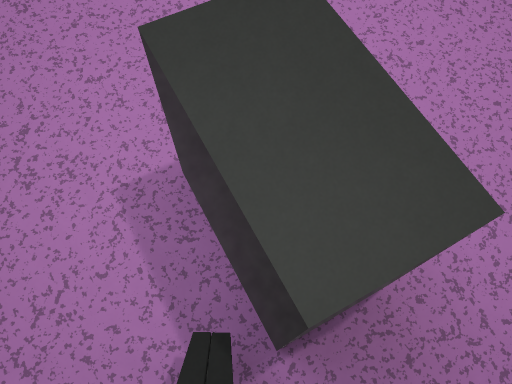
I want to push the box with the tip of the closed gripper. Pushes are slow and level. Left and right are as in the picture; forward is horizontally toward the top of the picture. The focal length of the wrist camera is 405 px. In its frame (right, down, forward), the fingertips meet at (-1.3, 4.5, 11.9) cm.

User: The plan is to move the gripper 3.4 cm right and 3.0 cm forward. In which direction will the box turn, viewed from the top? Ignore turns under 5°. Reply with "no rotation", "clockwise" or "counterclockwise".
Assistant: counterclockwise

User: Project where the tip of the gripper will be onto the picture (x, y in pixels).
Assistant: (321, 245)
